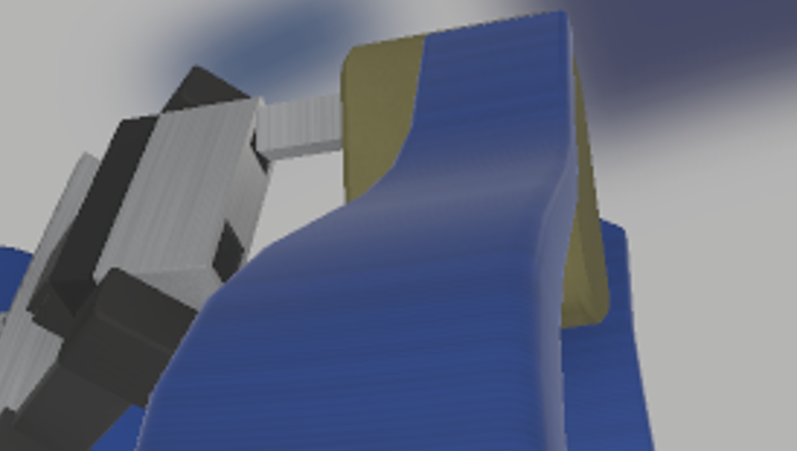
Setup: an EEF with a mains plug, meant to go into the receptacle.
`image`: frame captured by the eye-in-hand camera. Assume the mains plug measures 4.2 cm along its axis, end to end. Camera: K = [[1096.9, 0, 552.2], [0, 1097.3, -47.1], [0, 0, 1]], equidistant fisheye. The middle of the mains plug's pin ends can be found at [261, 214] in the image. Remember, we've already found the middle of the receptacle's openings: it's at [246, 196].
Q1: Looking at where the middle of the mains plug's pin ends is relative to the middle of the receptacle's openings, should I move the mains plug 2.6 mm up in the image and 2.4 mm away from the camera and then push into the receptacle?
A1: Not yet. Roll the mains plug 29° clockwise, as seen from its tail end. Then make that move, and push it straight in.
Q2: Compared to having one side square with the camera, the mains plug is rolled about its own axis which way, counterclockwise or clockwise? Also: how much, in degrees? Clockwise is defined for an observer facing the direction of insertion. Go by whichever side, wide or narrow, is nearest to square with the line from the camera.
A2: clockwise, 19°
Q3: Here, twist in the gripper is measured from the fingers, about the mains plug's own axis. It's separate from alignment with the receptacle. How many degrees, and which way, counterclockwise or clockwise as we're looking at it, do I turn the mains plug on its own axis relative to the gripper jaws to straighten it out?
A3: 29 degrees clockwise
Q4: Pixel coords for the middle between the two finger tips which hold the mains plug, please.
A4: [533, 139]
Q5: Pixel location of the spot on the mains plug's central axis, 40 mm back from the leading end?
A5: [567, 168]
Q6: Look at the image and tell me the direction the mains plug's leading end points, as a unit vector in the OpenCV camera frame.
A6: [-0.98, 0.19, 0.11]
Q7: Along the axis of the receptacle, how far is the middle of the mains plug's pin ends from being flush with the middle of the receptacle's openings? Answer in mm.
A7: 2.7 mm
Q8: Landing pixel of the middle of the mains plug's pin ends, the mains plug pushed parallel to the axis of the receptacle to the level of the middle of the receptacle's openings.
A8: [242, 216]
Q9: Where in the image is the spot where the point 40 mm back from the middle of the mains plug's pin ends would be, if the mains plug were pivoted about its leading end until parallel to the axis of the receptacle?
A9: [567, 167]
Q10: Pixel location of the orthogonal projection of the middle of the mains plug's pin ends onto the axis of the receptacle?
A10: [265, 193]
